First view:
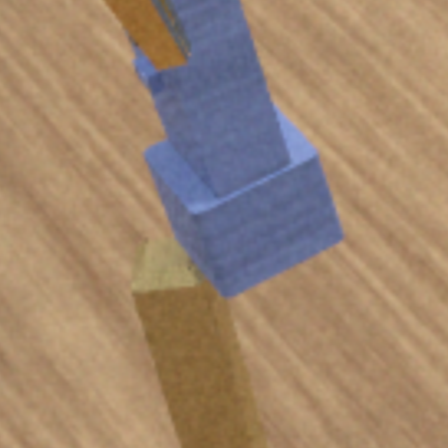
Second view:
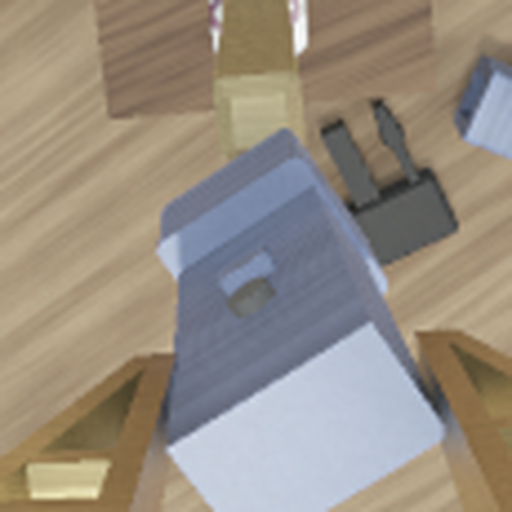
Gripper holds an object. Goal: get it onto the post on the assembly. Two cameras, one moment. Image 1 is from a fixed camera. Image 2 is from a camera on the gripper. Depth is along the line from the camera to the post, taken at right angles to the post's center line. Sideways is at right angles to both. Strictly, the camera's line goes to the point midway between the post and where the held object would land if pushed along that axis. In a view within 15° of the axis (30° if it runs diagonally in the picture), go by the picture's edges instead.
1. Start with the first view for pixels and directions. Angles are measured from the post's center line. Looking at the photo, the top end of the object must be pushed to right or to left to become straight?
right
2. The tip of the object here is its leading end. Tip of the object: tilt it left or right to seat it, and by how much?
Left by 3.5°
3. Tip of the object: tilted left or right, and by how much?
Right by 3.5°
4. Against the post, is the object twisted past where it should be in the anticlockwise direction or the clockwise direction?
anticlockwise
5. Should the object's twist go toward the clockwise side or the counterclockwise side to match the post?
clockwise
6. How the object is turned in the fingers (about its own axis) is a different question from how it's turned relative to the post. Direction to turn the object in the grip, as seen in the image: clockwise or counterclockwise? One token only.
clockwise
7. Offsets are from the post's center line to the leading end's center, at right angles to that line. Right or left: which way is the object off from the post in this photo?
It's off to the right.
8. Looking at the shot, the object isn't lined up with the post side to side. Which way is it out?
Right
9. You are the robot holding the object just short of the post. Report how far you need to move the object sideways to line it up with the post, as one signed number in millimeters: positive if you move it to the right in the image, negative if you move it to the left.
-12.6 mm
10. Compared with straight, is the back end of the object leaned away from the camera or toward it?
Away from the camera
